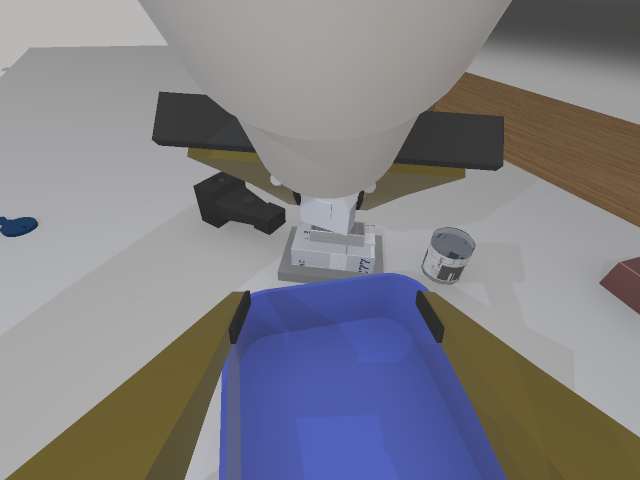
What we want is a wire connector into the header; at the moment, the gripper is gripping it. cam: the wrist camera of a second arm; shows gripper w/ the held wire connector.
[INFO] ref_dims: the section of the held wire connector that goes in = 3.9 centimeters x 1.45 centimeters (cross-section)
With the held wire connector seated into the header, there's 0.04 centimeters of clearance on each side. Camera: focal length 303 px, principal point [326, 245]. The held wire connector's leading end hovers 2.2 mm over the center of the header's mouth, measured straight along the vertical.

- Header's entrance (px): [338, 226]
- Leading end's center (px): [327, 223]
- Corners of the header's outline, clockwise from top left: [314, 217], [363, 223], [363, 234], [312, 229]
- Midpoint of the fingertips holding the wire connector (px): [328, 203]
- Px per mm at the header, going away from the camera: 0.8
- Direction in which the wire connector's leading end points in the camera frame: [-0.05, 0.75, 0.66]
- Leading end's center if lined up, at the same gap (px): [338, 224]
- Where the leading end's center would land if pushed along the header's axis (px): [326, 225]

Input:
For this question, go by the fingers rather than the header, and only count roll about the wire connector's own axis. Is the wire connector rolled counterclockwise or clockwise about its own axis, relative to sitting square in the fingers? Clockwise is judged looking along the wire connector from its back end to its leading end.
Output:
Clockwise

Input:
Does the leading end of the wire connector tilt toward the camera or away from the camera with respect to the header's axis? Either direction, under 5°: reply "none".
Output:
none

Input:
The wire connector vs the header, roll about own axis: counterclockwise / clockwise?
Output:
Clockwise

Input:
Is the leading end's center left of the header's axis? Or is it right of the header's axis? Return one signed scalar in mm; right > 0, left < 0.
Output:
-9.0

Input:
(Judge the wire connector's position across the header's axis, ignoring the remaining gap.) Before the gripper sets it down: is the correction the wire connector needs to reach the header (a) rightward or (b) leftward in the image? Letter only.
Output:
a
